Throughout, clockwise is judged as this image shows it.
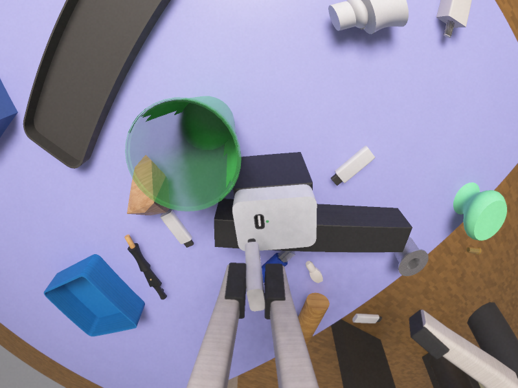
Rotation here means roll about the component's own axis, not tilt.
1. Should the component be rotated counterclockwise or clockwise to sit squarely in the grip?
clockwise
